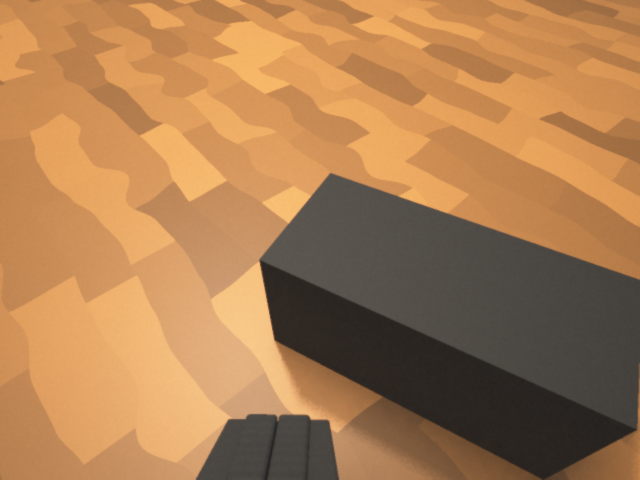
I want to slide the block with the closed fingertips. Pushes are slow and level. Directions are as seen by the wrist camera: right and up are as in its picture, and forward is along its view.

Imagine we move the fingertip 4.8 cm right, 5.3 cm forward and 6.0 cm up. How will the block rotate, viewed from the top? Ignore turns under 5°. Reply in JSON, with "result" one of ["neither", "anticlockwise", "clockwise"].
{"result": "clockwise"}

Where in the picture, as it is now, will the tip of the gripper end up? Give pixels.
[424, 207]

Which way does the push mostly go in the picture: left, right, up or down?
up

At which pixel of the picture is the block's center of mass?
[429, 315]

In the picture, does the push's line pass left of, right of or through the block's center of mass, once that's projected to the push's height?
Left of it

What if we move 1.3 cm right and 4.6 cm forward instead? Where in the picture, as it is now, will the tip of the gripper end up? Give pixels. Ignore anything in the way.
[328, 380]

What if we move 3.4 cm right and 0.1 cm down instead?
[422, 453]

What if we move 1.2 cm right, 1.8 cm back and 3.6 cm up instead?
[331, 307]

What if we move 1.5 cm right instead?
[344, 447]

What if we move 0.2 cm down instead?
[278, 455]

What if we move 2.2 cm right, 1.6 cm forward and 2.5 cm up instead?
[366, 327]

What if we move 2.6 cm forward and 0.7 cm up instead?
[287, 379]
